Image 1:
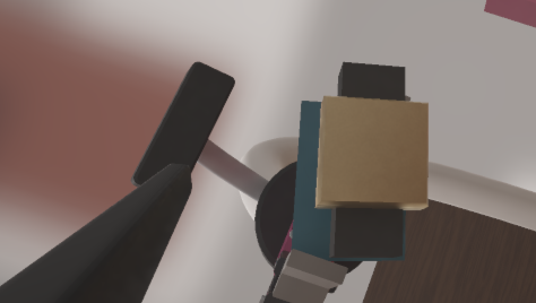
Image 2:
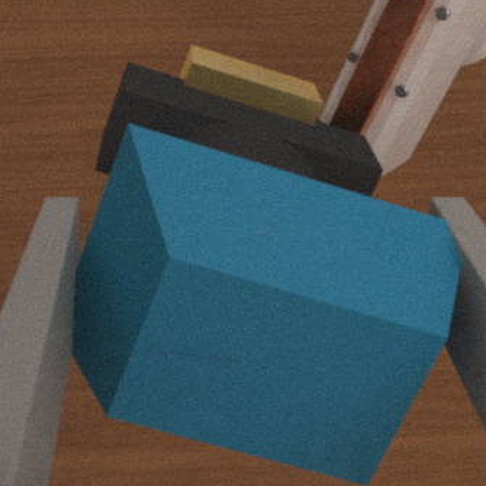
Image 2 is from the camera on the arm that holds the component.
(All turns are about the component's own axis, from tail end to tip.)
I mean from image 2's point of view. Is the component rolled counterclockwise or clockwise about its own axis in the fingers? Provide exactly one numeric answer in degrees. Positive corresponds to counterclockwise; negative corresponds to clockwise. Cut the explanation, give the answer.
-19
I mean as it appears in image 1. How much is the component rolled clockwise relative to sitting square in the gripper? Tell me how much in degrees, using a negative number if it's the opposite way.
-19
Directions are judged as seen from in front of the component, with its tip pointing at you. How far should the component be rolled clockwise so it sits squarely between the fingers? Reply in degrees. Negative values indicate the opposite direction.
19
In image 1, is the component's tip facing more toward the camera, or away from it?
toward
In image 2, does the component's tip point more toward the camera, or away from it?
away
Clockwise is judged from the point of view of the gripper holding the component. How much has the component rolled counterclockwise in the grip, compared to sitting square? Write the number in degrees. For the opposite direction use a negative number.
-19
